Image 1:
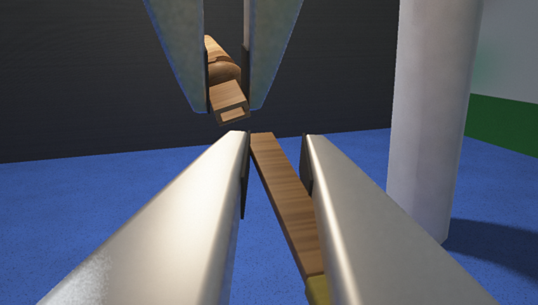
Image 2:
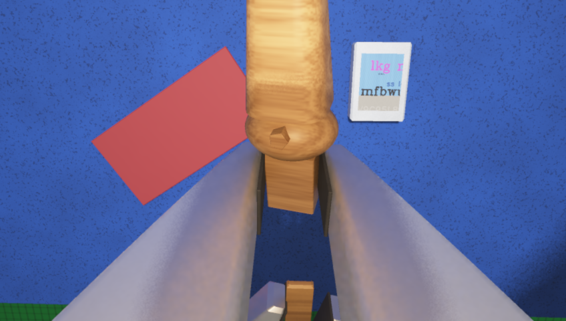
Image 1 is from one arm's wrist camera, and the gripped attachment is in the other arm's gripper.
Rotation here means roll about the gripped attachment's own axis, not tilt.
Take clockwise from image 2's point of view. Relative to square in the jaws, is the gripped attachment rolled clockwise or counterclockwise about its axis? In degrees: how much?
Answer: clockwise, 15°
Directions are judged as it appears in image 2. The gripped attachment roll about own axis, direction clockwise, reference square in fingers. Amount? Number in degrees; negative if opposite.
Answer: 15
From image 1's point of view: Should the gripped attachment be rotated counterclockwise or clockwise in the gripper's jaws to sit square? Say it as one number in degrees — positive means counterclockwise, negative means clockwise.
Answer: -15
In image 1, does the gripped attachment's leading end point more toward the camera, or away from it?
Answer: toward
